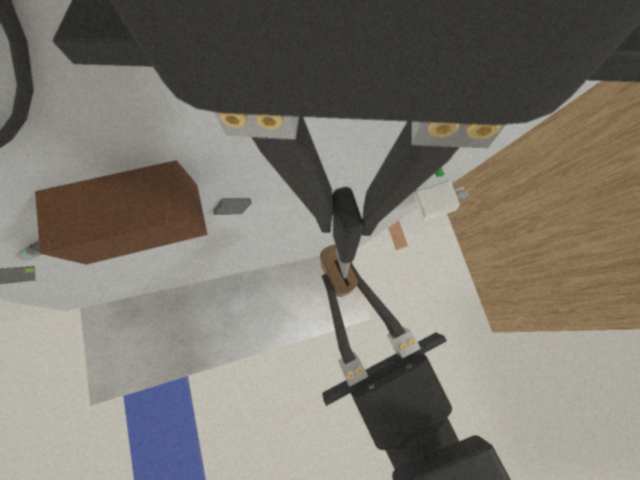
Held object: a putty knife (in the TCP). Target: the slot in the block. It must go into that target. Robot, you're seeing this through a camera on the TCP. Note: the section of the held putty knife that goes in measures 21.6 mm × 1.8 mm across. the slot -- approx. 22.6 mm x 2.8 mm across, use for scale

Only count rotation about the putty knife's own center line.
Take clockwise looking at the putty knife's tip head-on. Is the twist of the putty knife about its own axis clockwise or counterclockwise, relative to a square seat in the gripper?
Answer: clockwise
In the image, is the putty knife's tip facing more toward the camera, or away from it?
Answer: away
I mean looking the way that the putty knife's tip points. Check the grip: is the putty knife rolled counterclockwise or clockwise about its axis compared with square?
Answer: counterclockwise
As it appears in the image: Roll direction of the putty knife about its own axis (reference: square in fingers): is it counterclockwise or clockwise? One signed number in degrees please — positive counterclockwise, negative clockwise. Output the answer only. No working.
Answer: 20.9
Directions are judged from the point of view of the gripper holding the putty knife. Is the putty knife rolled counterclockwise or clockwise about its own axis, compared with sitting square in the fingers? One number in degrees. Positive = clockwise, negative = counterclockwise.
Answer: -20.9
